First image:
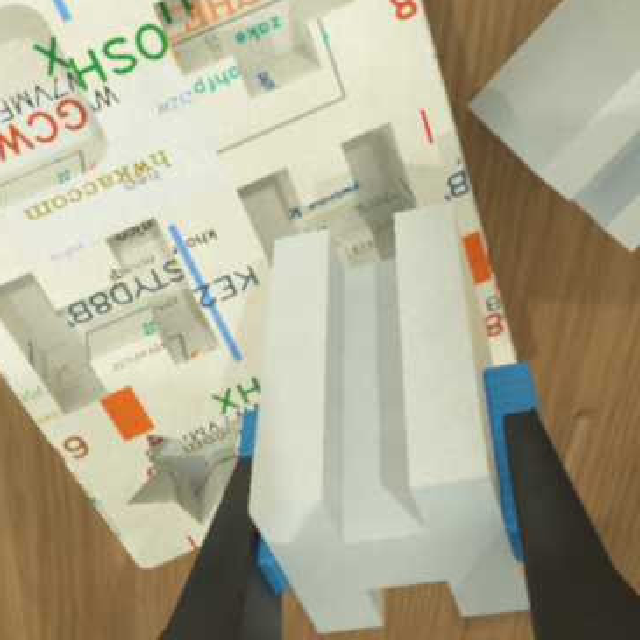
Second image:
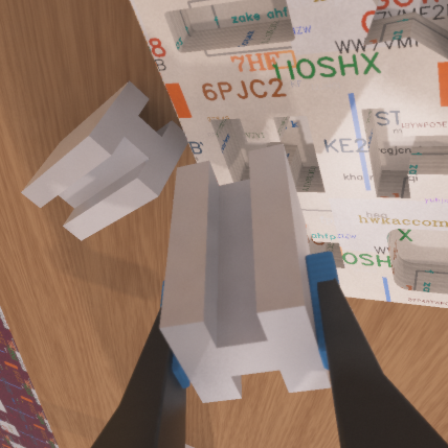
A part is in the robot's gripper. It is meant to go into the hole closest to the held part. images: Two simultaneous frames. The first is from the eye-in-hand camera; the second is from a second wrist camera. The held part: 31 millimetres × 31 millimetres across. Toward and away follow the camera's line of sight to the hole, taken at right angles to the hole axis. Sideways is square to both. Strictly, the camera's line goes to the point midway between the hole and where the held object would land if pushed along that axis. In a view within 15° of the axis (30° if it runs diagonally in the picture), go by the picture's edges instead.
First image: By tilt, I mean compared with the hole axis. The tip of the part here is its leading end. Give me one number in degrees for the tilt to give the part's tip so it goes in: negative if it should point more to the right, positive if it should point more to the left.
+19.1°
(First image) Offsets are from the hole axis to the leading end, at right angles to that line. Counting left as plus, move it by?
1.0 mm
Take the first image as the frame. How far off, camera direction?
2.9 mm too far from the camera.
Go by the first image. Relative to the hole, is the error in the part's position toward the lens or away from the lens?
Away from the lens
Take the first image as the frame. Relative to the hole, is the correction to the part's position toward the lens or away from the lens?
Toward the lens
